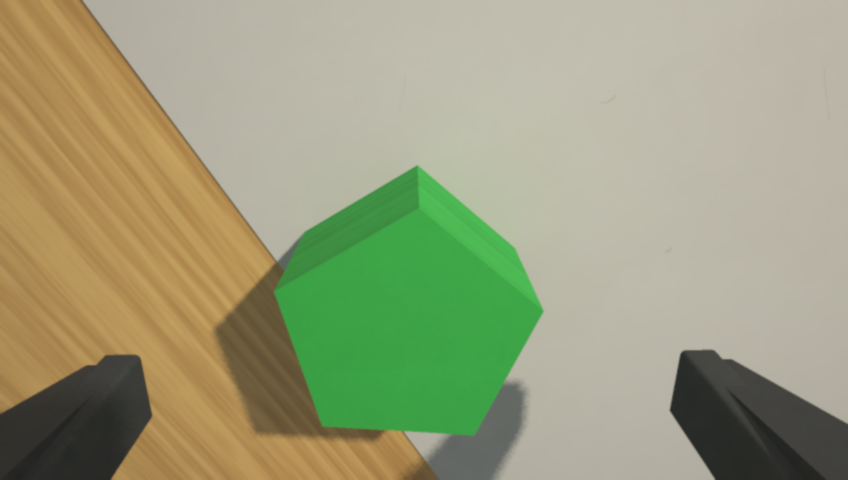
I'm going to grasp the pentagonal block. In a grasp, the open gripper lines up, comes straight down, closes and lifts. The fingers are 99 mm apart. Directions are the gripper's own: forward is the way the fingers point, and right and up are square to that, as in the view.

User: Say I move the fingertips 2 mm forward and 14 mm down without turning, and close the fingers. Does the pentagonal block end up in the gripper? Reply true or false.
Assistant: false

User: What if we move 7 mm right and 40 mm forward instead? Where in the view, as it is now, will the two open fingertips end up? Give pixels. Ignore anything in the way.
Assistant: [245, 290] and [634, 288]

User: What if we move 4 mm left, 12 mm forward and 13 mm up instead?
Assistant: [141, 297] and [636, 294]

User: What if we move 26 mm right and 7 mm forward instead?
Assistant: [295, 363] and [785, 358]
